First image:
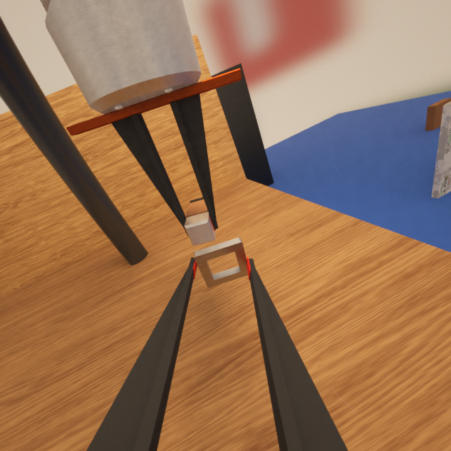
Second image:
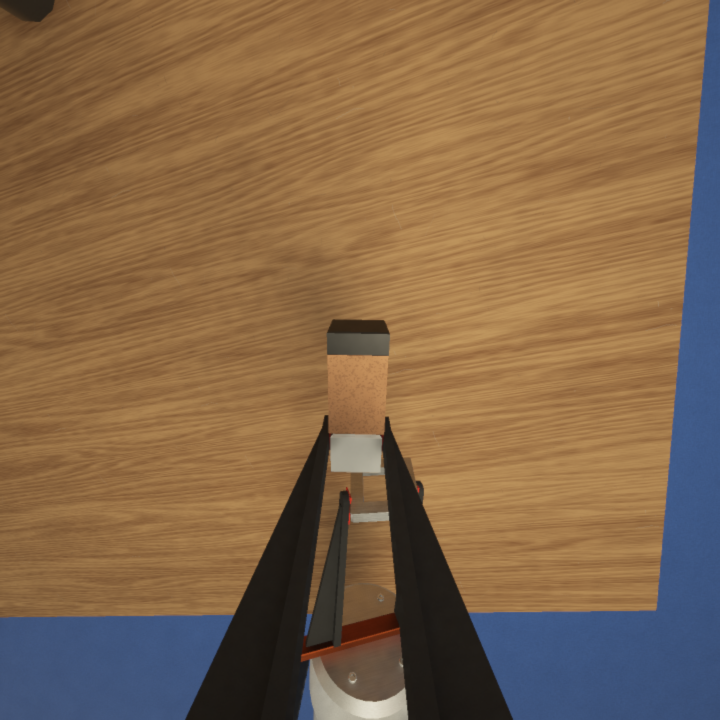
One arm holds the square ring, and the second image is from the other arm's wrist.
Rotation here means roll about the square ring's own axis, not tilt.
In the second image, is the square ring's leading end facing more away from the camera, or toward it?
toward
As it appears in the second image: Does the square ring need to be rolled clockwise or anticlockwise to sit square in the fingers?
anticlockwise
